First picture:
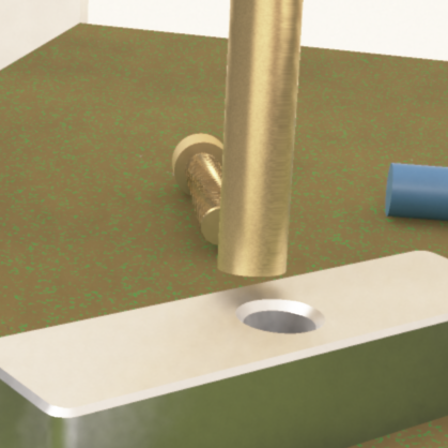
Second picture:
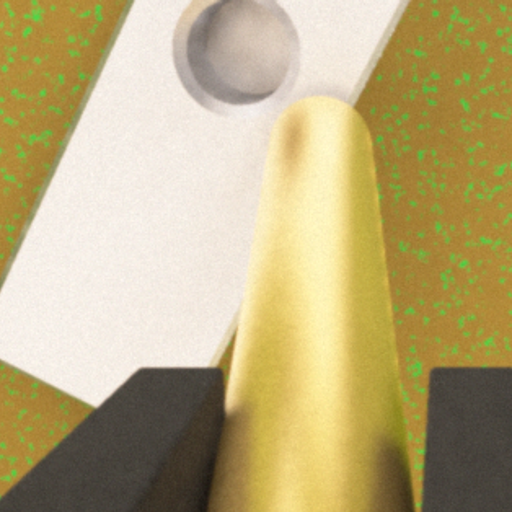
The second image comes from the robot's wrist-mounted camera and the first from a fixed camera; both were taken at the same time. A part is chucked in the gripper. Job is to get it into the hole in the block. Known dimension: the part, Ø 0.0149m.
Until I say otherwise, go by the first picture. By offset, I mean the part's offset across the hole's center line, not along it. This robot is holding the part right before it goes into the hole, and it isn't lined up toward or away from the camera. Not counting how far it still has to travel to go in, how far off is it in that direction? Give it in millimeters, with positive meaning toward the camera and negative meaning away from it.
-16.3 mm

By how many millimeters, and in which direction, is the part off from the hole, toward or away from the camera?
16.3 mm away from the camera

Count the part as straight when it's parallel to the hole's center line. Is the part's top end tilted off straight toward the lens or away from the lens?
Away from the lens, 7.8 degrees.

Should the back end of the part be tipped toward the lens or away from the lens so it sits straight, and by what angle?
Toward the lens, 7.8°

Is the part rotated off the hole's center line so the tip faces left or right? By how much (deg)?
right, 1.4 deg
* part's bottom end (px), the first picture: (251, 269)
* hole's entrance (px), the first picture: (280, 316)
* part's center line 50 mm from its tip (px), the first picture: (265, 28)
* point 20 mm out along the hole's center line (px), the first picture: (289, 223)
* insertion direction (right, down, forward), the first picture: [-0.07, 0.90, 0.44]
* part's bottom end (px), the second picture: (320, 147)
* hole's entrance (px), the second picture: (236, 53)
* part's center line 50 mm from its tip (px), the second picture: (318, 260)
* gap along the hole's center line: 3.8 mm
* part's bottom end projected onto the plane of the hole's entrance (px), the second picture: (322, 144)
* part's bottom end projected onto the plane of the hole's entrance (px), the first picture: (250, 285)

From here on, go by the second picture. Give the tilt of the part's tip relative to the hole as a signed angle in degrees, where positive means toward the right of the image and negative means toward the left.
-4.0°

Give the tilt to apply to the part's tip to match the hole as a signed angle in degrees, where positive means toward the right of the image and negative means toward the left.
+4.0°
